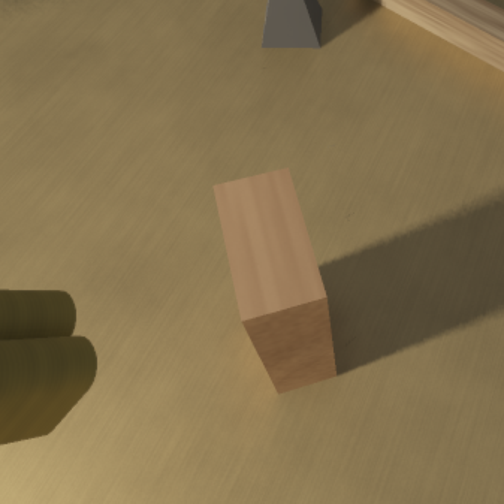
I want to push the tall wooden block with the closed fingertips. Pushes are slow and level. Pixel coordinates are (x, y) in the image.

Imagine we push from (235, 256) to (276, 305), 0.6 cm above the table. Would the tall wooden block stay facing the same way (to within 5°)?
Yes.
